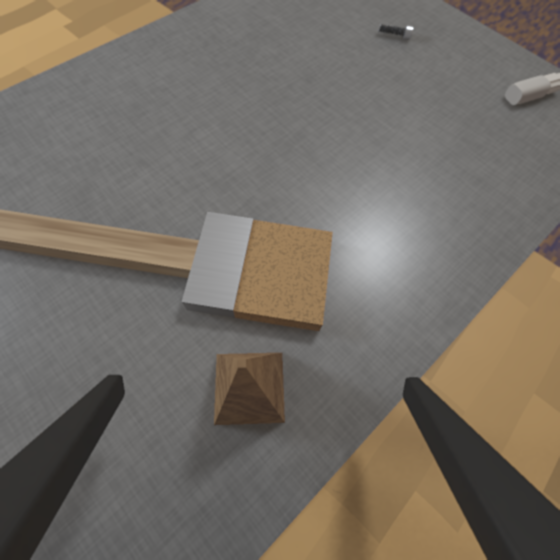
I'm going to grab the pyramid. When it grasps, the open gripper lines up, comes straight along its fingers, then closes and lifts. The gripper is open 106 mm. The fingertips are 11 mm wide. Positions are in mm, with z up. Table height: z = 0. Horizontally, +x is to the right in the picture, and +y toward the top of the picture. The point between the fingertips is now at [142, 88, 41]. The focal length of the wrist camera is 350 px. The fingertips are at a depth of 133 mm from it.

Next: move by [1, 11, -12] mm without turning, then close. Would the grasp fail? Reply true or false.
false

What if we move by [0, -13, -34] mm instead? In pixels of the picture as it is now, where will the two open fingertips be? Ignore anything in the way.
[147, 423] and [381, 424]

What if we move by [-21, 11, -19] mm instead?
[95, 363] and [338, 365]
